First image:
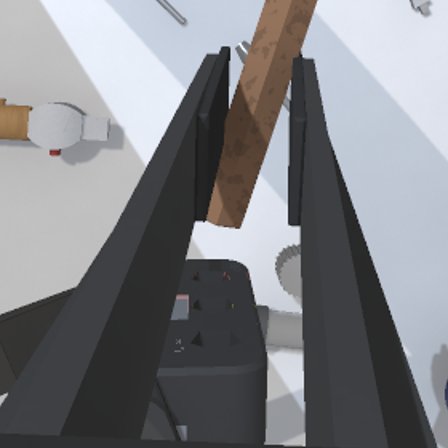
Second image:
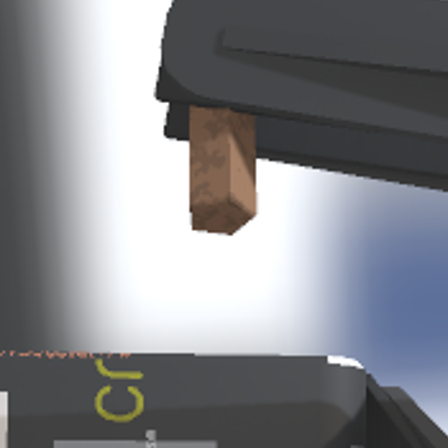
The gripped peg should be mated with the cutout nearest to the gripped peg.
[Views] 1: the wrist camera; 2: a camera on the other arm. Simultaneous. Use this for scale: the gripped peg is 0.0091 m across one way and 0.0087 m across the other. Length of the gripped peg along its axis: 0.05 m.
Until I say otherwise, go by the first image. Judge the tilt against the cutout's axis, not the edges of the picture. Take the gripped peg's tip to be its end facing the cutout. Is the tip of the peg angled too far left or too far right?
Too far left
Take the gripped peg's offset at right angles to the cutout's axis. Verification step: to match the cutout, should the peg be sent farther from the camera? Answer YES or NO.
NO
